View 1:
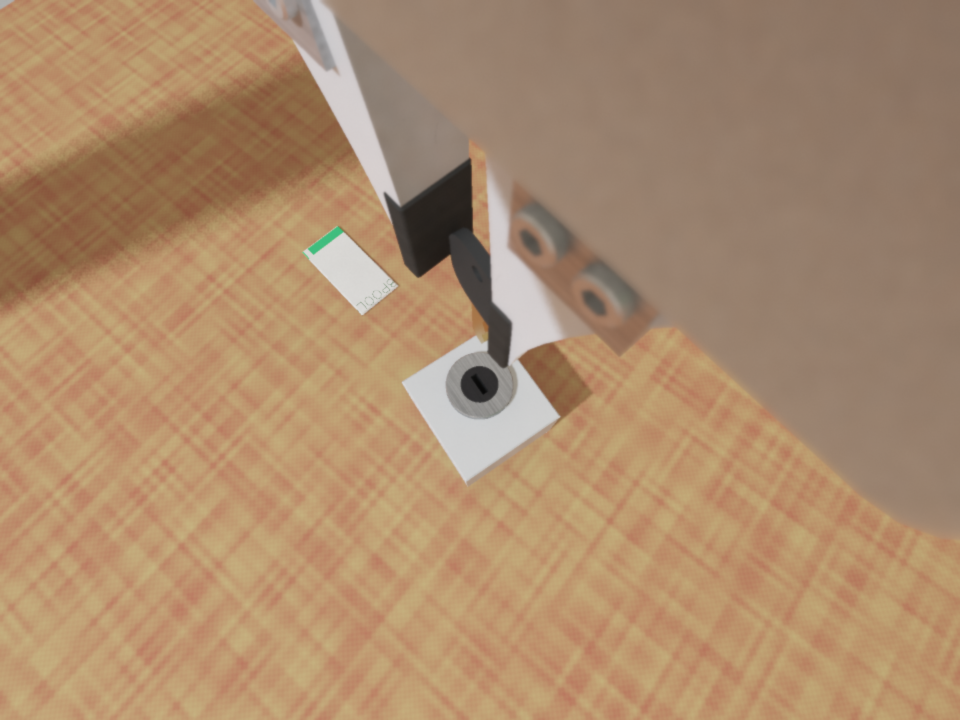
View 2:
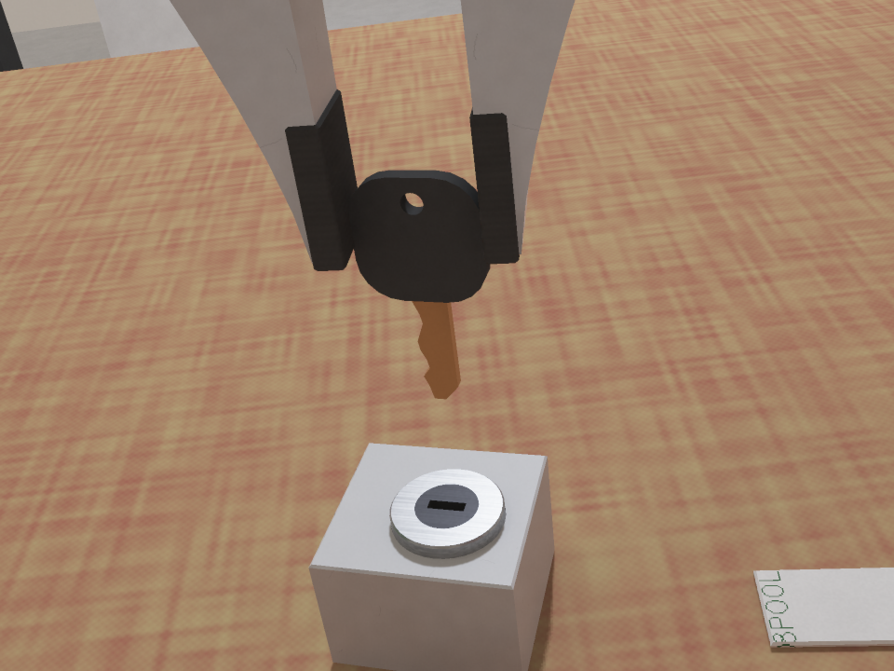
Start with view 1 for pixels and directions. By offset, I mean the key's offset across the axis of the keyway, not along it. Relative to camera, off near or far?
Far
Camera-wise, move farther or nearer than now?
Nearer
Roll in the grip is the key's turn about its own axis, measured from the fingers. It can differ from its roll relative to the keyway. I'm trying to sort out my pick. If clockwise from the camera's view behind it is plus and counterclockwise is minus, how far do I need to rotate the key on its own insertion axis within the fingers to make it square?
-9°
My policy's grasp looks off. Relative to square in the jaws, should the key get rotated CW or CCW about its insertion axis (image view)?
CCW
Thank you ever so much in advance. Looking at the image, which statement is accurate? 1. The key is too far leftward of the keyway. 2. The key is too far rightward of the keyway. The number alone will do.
2
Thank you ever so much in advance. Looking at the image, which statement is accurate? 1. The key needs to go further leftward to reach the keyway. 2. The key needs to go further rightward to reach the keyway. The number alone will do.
1
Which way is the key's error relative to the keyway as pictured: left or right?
Right
